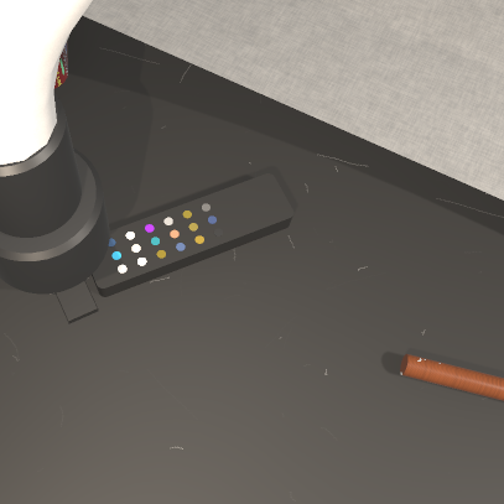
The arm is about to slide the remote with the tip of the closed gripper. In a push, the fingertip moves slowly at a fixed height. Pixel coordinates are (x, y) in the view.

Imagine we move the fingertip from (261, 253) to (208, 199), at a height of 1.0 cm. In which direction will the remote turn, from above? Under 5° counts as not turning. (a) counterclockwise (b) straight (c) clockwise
a
